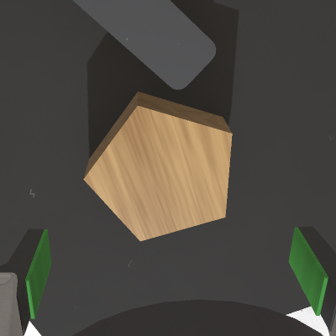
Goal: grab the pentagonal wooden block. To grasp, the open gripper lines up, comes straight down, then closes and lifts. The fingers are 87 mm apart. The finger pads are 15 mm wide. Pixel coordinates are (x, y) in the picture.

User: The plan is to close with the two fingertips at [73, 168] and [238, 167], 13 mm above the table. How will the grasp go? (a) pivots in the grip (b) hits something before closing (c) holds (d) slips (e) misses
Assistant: c
